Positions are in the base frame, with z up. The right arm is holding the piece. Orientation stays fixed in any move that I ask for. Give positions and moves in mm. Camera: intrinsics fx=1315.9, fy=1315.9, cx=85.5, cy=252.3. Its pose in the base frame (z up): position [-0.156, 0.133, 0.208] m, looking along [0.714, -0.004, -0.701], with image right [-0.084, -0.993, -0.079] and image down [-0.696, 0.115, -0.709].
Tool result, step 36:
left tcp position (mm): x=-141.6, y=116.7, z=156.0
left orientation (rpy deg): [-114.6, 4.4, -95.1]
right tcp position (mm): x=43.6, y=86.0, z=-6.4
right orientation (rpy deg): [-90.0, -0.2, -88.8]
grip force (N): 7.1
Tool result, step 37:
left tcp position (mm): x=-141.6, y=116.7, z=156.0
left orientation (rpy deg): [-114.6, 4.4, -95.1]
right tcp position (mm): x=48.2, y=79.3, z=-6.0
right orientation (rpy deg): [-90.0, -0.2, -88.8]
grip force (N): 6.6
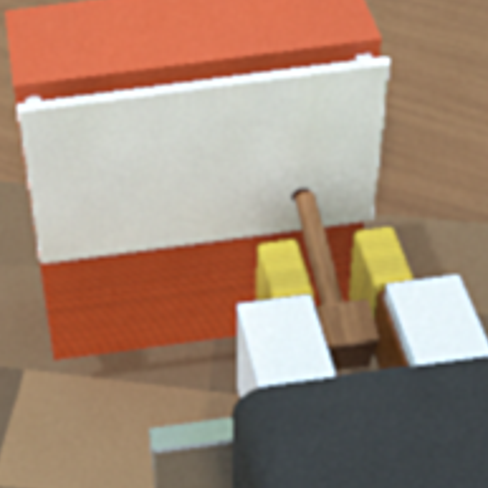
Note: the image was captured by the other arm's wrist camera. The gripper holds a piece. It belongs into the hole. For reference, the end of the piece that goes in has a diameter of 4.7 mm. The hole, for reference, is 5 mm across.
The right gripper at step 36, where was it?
x=43.6, y=86.0, z=-6.4
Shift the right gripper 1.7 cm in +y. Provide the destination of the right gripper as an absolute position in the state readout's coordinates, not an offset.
x=48.2, y=96.3, z=-6.0
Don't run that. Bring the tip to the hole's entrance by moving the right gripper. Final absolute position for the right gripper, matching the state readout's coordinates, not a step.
x=51.9, y=79.2, z=-8.9
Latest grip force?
6.6 N
